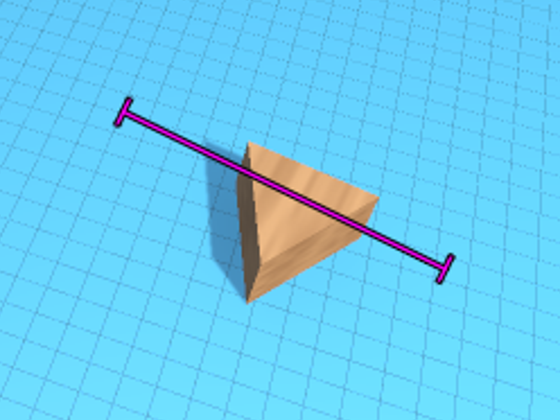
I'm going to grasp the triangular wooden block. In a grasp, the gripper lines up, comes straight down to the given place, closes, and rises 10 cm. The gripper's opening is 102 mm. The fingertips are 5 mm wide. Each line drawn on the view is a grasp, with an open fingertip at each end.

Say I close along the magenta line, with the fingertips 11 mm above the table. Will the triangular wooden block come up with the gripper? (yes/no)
yes
